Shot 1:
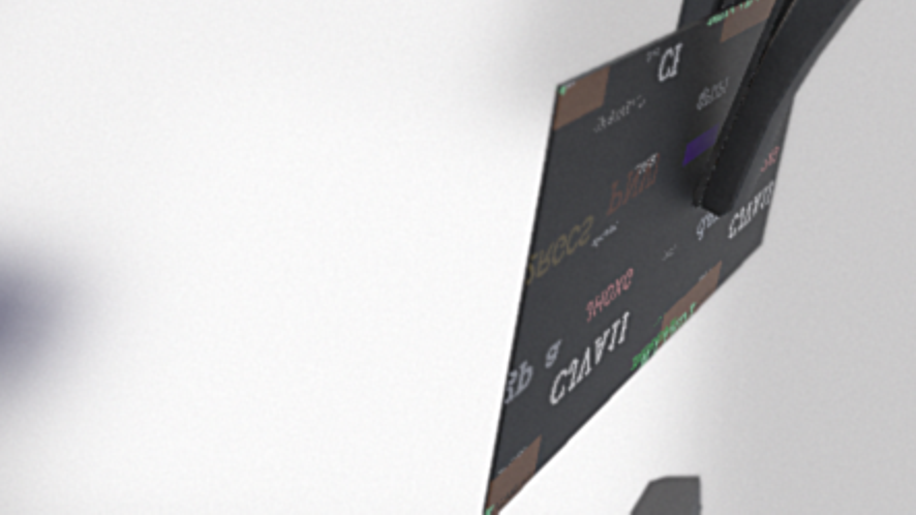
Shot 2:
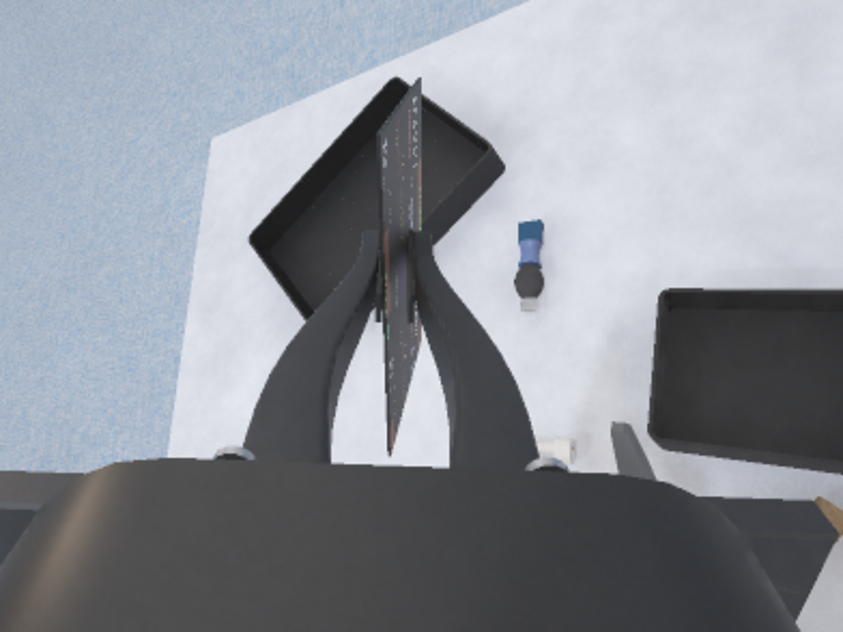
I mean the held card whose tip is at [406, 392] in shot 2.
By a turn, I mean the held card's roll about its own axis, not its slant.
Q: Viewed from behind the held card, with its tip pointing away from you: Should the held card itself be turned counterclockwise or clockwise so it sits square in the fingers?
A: Counterclockwise
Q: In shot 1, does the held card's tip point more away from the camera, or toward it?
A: Toward
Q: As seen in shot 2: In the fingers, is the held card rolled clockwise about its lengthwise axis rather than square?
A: Yes
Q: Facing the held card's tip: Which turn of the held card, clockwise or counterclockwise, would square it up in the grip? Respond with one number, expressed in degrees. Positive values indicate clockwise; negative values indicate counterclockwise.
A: 9.6
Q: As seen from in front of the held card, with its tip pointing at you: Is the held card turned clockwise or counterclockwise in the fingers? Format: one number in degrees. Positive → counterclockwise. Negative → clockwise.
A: 9.6
